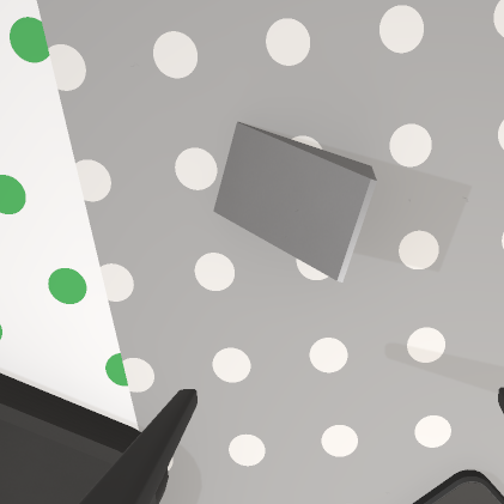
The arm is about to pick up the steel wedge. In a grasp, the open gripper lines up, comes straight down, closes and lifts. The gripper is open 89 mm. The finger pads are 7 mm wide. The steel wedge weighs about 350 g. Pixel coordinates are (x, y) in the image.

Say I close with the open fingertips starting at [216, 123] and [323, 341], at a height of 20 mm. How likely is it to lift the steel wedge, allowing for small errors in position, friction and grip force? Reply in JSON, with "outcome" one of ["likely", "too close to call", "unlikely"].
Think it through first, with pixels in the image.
Way in: clear.
The fingers overlap it by 8 mm from their tips.
They meet a corner or a slope.
That's too steep for friction to hold.
Answer: {"outcome": "unlikely"}
